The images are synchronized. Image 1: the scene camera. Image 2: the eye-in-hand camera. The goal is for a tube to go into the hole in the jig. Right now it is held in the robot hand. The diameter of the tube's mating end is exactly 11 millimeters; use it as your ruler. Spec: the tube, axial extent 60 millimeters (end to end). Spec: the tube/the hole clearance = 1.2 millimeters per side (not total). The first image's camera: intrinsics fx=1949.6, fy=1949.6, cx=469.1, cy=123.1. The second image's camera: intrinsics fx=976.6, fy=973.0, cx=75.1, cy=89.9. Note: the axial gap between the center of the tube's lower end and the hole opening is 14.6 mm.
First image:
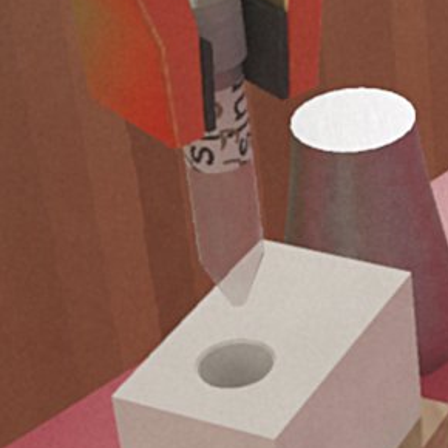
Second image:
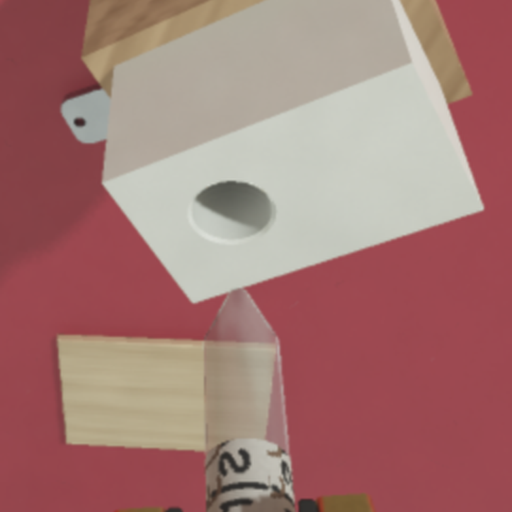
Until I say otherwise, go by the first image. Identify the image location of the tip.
(238, 302)
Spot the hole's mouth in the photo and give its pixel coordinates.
(235, 363)
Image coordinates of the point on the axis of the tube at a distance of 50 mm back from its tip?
(203, 43)
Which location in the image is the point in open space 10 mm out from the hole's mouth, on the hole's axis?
(228, 316)
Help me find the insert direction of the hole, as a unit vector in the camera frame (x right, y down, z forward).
[0.05, 0.86, 0.50]
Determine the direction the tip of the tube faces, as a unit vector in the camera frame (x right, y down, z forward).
[0.05, 0.86, 0.50]
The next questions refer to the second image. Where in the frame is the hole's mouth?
(231, 213)
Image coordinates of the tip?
(238, 293)
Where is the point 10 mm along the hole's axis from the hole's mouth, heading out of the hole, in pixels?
(234, 257)
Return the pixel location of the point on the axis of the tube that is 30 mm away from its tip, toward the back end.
(247, 467)
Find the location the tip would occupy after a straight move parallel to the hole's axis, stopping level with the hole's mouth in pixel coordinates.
(234, 227)
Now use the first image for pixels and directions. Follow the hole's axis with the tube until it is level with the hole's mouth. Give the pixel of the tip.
(247, 370)
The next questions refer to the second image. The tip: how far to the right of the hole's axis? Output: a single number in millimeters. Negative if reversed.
0.3
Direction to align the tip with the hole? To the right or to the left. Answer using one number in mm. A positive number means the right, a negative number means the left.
-0.3
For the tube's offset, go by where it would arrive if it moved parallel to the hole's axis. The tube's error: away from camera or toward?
Away from the camera.
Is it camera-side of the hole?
No.
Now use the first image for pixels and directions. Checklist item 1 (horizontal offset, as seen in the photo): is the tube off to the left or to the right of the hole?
Right
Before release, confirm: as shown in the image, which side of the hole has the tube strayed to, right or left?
Right
